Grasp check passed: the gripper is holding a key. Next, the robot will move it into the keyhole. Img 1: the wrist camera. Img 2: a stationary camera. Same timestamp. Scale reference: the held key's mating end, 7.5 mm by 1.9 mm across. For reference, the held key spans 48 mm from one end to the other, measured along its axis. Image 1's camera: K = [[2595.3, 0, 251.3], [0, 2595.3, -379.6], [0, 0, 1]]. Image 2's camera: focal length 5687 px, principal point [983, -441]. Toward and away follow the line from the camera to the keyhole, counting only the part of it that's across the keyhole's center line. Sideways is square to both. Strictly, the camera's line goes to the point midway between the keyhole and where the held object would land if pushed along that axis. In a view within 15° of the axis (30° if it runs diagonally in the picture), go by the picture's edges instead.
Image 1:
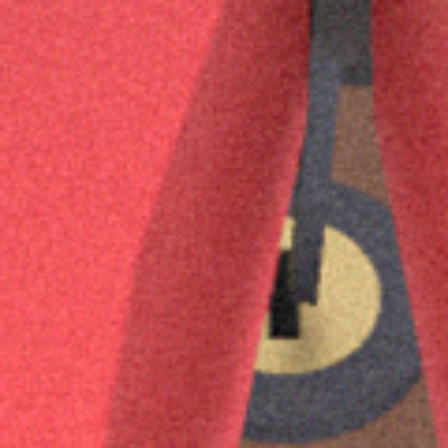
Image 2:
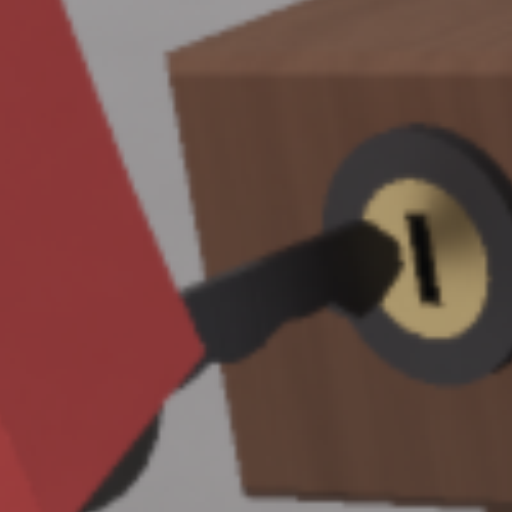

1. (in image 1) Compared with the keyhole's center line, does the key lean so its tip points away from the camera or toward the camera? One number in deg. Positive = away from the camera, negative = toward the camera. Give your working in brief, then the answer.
Tip at [302, 286]
20 mm back along its center line: [320, 96]
If it were straight, that would be at [310, 93]
The difference has a component of 3.1 px toward the camera
At about 11.64 px/mm, that's 3.1 / 11.64 = 0.3 mm
Its rear end leans asin(0.3 / 20) = 1° that way, so its tip points away from the camera
So: 1

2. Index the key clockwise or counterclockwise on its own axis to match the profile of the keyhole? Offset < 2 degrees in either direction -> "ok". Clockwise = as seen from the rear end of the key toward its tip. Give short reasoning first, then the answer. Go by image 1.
Across its tip, its midline runs from [289, 286] to [315, 287]
Matched to the keyhole, that would run from [289, 286] to [315, 287]
So it's rolled about 0°
So: ok

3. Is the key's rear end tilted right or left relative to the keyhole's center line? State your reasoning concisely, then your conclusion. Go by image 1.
Tip at [302, 286]
20 mm back along its center line: [320, 96]
If it were straight, that would be at [310, 93]
The difference has a component of 10.6 px right
At about 15.36 px/mm, that's 10.6 / 15.36 = 0.7 mm
Its rear end leans asin(0.7 / 20) = 2° that way, so its tip points left
So: right

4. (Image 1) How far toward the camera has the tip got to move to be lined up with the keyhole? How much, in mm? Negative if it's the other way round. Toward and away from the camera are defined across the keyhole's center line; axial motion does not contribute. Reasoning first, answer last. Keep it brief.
Image 1: tip at [302, 286], keyhole at [284, 293]
Image 2: tip at [393, 254], keyhole at [423, 259]
Let g be the gap along the axis, d the offset away from image 1's camera, and s the offset to the right in image 1
s ≈ 1.2 mm
In image 1 it looks 0.5 mm out along the axis: 0.61 g + 0.79 d = 0.5
In image 2 it looks -1.3 mm across the axis (down is positive): 0.94 d - 0.34 s = -1.3
Solving: g = 2.0 mm, d = -0.9 mm
So: -0.9
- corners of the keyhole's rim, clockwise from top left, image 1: [269, 247], [301, 248], [300, 340], [266, 339]
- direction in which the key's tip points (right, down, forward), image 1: [-0.05, 0.78, 0.63]
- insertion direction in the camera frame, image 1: [-0.01, 0.79, 0.61]
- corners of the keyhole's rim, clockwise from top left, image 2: [404, 212], [426, 212], [442, 305], [421, 305]
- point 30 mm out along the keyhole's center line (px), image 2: [178, 370]
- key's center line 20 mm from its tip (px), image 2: [224, 324]
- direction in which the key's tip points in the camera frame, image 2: [0.59, -0.18, 0.79]
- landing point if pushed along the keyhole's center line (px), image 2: [410, 247]
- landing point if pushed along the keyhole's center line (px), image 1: [301, 305]

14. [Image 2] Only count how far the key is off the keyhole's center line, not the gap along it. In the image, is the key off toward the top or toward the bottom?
Top
